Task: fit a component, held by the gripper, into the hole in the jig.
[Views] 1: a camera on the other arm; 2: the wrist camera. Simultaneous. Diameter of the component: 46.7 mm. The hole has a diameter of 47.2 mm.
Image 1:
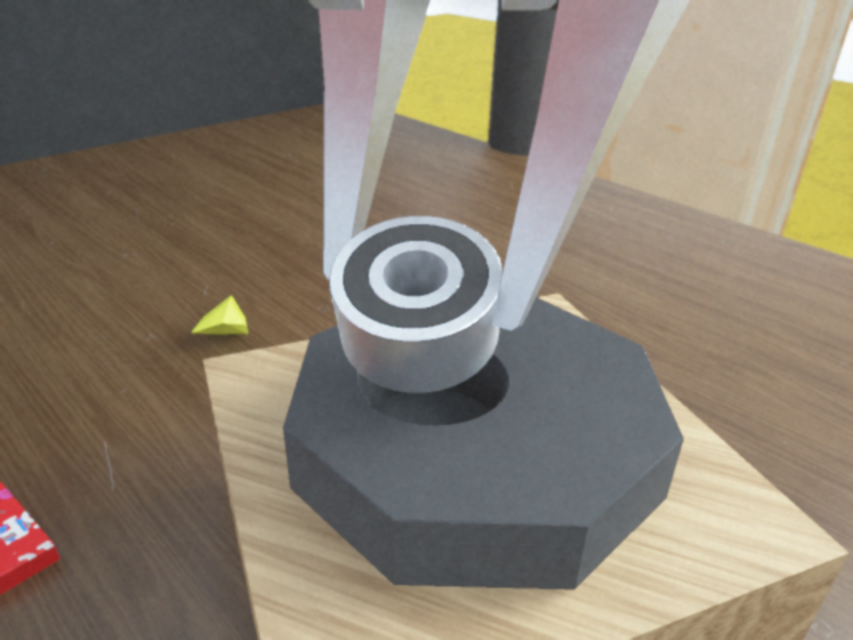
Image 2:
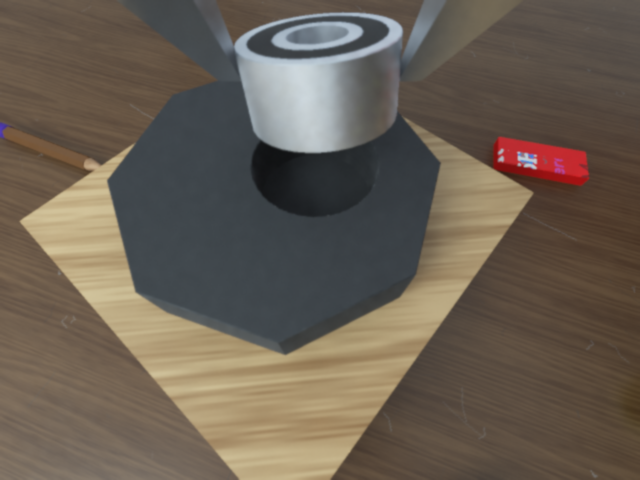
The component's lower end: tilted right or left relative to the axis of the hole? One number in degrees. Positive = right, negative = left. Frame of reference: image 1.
3

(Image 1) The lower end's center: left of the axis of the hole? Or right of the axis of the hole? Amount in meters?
left, 0.0044 m

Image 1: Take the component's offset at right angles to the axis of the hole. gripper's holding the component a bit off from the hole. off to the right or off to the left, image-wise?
to the left

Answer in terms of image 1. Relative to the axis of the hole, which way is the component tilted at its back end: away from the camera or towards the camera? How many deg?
towards, 18°

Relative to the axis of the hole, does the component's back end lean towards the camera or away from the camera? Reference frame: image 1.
towards
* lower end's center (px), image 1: (419, 327)
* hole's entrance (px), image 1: (433, 376)
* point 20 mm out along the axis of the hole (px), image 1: (434, 321)
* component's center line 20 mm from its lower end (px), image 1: (416, 280)
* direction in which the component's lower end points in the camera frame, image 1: [0.03, 0.64, 0.77]
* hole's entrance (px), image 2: (315, 161)
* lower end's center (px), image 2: (323, 114)
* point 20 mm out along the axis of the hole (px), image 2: (314, 120)
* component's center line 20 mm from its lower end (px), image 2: (318, 46)
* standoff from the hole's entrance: 0.0191 m
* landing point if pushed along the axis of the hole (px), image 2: (323, 153)
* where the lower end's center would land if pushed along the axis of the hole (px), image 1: (418, 379)
